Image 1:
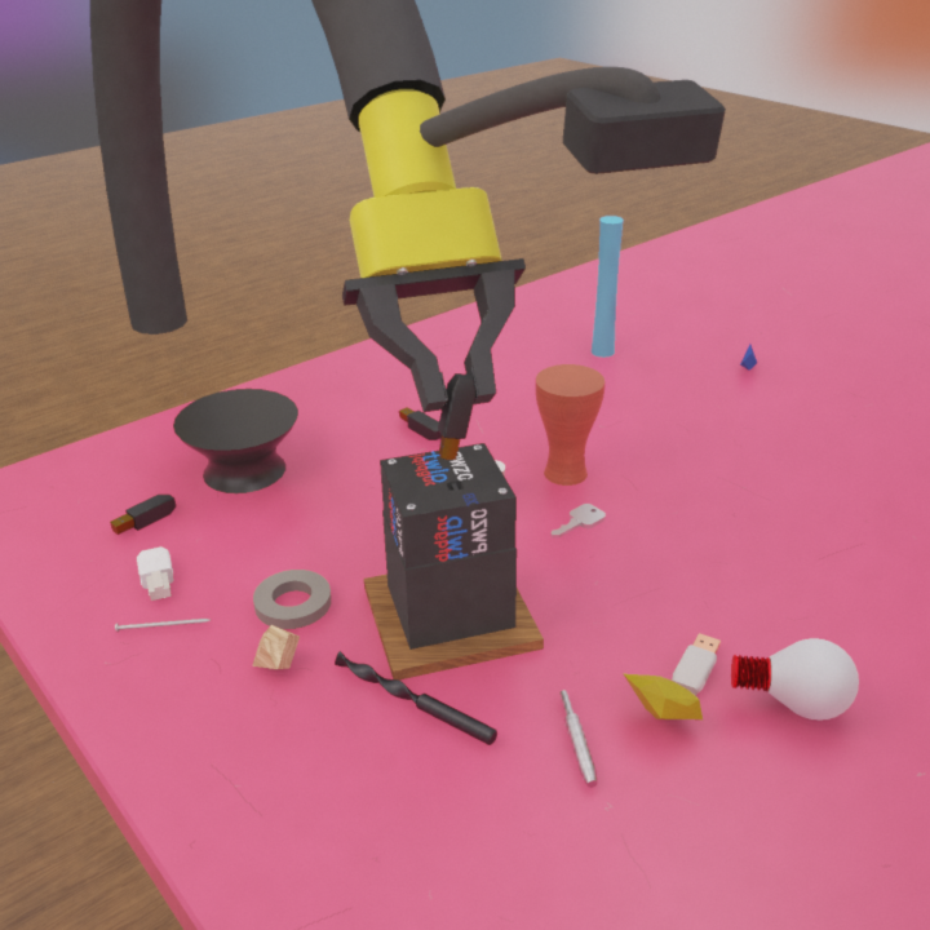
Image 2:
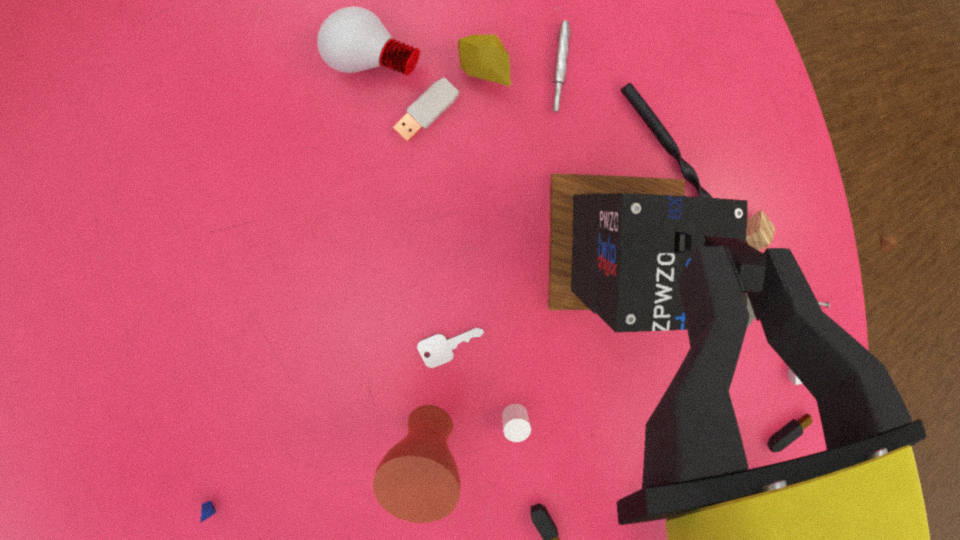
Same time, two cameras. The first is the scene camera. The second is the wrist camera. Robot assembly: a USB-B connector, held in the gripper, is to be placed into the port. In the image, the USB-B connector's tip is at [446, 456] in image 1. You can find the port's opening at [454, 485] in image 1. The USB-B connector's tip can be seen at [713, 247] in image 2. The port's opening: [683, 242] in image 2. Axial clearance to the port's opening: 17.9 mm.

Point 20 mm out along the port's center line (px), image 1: [454, 451]
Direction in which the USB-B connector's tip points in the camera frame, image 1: [-0.20, 0.90, 0.39]
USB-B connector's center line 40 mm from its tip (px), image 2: [749, 276]
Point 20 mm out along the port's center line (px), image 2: [707, 248]
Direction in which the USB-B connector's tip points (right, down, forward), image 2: [0.25, -0.24, 0.94]
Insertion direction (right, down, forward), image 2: [0.00, -0.15, 0.99]
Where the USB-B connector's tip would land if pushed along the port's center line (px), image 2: [691, 242]
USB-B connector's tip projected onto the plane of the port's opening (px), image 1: [447, 487]
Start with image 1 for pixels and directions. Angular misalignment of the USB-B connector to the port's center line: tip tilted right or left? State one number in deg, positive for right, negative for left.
-12.8
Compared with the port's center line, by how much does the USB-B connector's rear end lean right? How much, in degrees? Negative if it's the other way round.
12.8
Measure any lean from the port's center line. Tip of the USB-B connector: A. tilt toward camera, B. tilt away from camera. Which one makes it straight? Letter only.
B
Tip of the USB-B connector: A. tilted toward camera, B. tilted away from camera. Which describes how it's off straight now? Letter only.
A
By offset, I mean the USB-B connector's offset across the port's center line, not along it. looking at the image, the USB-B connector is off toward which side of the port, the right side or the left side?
the left side
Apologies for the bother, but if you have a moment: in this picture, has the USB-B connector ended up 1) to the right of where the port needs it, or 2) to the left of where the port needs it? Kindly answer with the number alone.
2
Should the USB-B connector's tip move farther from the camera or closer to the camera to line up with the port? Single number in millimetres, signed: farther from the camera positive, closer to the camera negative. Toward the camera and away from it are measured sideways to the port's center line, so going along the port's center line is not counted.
1.1
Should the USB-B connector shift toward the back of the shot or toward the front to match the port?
Toward the back
